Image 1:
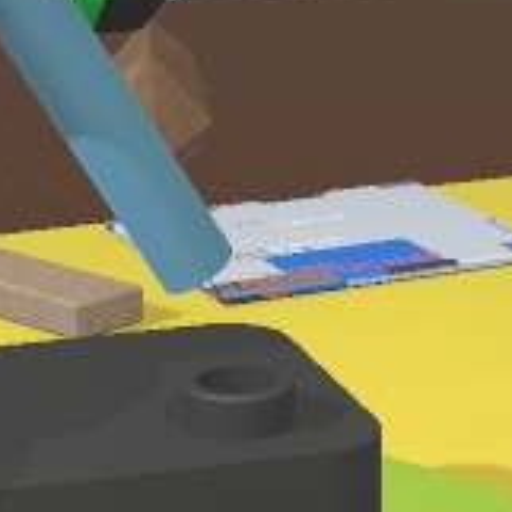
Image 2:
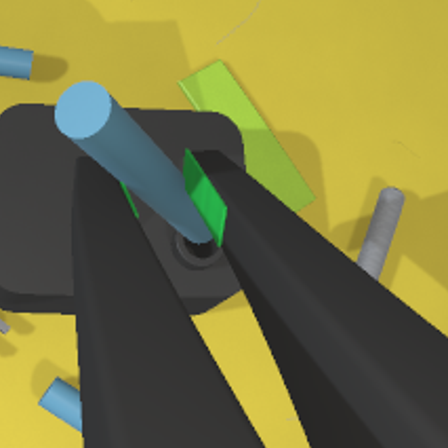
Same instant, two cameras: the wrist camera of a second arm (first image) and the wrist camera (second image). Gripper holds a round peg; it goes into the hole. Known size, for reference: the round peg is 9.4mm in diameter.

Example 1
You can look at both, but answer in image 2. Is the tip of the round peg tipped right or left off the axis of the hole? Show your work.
Tip at (200, 224)
50 mm back along its center line: (136, 161)
If it were straight, that would be at (278, 141)
The difference has a component of 131.0 px left
At about 5.11 px/mm, that's 131.0 / 5.11 = 25.6 mm
Its tail end leans asin(25.6 / 50) = 31° that way, so its tip points right
So: right
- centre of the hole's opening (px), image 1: (237, 379)
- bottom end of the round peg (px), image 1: (198, 268)
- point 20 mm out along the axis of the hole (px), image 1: (235, 217)
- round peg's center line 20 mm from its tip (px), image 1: (110, 133)
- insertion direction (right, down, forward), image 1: [0.04, 0.94, 0.33]
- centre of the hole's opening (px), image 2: (202, 239)
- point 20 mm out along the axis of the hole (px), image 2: (226, 215)
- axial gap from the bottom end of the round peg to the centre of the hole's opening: 14.3 mm
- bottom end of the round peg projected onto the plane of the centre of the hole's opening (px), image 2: (184, 240)
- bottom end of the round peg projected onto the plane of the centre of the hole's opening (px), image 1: (200, 384)
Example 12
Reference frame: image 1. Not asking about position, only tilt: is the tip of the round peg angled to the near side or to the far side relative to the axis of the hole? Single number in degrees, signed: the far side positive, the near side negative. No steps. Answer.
11
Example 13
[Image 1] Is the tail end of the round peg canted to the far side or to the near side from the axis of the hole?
near side
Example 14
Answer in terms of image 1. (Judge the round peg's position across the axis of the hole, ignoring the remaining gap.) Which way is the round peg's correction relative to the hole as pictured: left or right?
Right
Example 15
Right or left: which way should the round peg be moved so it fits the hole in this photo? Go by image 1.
right
